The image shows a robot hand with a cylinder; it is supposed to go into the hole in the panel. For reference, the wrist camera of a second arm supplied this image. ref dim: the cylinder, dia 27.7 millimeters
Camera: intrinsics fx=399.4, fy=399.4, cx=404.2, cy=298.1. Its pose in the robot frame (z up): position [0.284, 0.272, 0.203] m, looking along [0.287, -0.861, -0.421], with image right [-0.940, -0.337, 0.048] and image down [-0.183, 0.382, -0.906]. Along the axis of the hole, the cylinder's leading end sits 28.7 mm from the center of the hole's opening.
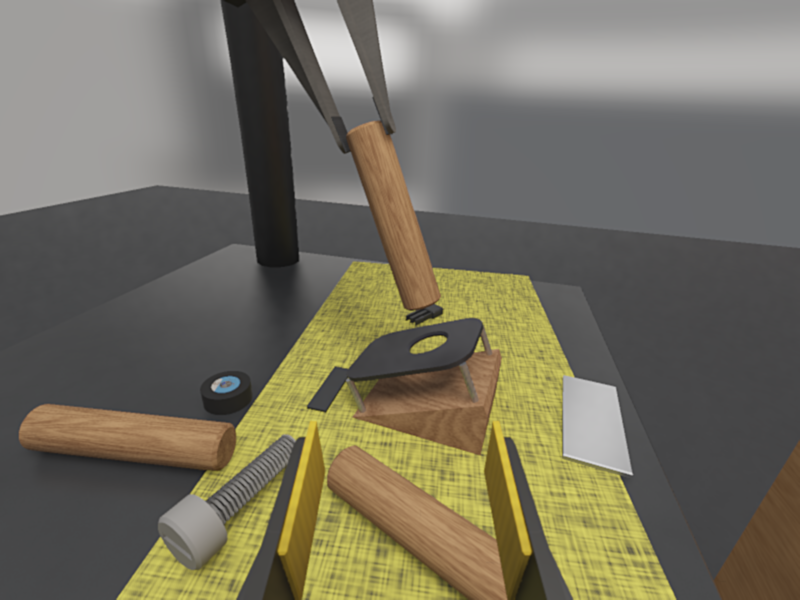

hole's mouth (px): (427, 341)
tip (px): (423, 304)
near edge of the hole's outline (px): (429, 349)
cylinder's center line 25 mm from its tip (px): (412, 271)
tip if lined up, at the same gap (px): (414, 306)
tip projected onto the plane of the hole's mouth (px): (436, 339)
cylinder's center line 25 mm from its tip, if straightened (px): (411, 271)

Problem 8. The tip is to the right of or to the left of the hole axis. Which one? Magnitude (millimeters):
6.6 mm right

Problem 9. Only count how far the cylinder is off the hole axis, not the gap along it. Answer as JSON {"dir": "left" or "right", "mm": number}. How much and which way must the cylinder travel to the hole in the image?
{"dir": "left", "mm": 6.6}

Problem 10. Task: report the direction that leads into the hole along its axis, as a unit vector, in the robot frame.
[-0.41, 0.00, -0.91]

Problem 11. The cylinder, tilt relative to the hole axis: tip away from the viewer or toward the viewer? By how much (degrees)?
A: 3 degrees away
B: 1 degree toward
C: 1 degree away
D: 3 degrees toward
D

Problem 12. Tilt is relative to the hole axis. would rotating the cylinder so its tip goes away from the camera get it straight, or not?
yes

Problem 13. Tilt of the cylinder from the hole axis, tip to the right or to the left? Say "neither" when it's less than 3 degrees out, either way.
neither

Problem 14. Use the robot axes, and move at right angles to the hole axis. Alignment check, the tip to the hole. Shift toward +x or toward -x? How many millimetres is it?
6.3 mm +x

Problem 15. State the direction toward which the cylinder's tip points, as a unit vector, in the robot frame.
[-0.40, 0.06, -0.91]
